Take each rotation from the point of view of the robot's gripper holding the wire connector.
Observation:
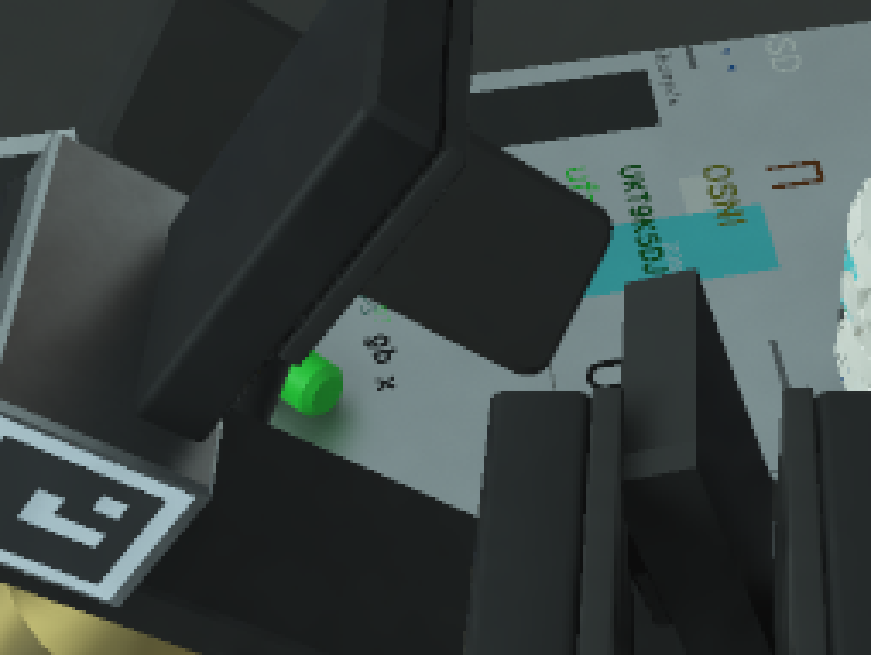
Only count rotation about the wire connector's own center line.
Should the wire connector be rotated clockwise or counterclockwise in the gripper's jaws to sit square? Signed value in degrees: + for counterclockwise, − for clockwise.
-15
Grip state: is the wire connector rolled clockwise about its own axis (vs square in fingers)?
No
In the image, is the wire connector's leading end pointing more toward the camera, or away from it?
Away
